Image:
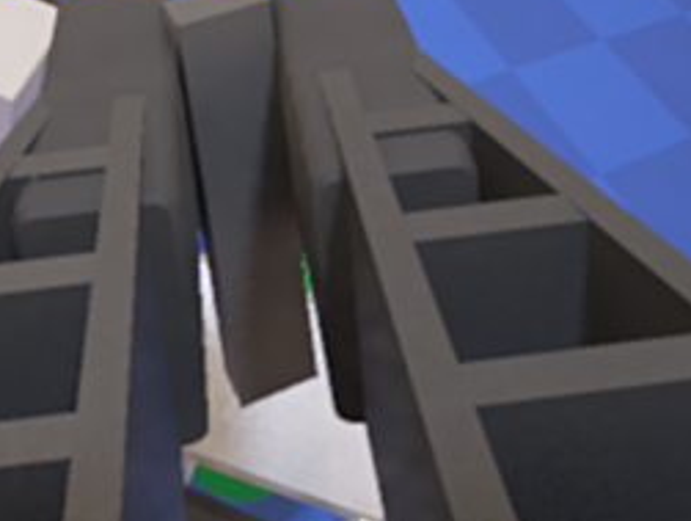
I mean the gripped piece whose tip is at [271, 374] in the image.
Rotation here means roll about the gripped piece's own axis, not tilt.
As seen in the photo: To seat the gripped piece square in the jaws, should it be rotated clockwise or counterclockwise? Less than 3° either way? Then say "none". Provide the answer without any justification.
clockwise
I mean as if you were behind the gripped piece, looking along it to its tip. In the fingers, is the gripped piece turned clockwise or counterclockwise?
counterclockwise
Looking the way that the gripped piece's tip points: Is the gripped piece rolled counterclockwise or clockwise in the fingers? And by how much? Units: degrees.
17° counterclockwise
